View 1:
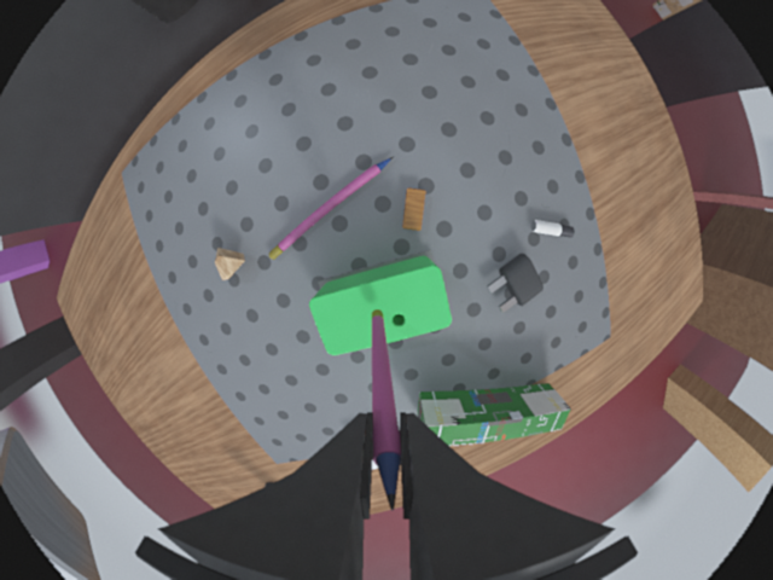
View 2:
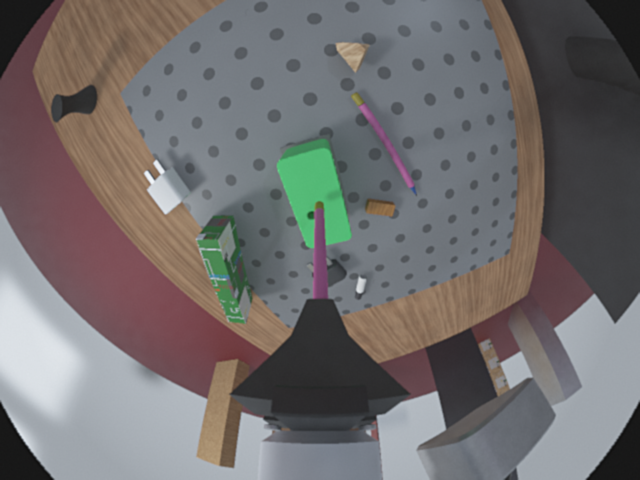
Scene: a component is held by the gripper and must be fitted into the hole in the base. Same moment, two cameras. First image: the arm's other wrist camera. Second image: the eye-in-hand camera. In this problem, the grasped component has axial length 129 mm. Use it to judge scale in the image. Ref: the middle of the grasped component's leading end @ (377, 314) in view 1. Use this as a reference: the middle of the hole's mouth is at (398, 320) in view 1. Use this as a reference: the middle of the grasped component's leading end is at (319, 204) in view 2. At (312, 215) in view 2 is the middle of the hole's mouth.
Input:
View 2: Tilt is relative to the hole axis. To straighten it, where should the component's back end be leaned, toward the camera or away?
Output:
It should be leaned toward the camera.

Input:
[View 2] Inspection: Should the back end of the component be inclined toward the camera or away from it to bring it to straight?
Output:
The back end should be inclined 3° toward the camera.

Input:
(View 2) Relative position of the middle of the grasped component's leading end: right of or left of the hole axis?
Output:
Right

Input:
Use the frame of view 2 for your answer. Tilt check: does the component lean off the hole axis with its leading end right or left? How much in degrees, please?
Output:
Left, 1°

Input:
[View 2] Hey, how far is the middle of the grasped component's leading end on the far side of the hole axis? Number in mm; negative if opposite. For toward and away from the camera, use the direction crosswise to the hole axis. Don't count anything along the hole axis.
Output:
-14

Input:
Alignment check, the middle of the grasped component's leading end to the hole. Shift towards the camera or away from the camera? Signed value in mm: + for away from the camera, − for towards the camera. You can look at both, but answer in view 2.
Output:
14

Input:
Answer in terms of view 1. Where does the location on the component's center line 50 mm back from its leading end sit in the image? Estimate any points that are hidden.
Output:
(379, 351)

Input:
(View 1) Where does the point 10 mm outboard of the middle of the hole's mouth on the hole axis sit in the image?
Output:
(399, 326)

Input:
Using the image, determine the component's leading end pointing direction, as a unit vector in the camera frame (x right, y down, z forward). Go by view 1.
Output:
[-0.06, -0.25, 0.97]

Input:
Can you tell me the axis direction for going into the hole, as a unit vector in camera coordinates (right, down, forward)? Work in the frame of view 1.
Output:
[0.00, -0.26, 0.97]

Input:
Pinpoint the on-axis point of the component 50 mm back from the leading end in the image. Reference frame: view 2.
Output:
(319, 243)

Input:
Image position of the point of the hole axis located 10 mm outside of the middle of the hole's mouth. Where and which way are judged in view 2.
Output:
(311, 221)

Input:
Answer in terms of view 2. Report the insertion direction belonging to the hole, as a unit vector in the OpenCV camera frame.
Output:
[0.00, -0.58, 0.82]

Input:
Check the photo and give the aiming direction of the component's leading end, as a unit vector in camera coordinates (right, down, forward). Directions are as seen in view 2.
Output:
[-0.01, -0.62, 0.78]

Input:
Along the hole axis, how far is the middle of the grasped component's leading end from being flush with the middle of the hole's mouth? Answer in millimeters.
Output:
6 mm

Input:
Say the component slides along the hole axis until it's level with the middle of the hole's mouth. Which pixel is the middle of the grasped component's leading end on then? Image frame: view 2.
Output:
(319, 201)

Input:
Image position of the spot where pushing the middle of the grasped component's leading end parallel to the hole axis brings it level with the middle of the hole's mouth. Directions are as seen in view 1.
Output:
(377, 311)

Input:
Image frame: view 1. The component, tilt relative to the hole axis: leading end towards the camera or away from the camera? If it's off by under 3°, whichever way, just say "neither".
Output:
neither

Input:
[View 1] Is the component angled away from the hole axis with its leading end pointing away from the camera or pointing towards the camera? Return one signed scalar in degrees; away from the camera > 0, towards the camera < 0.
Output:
0
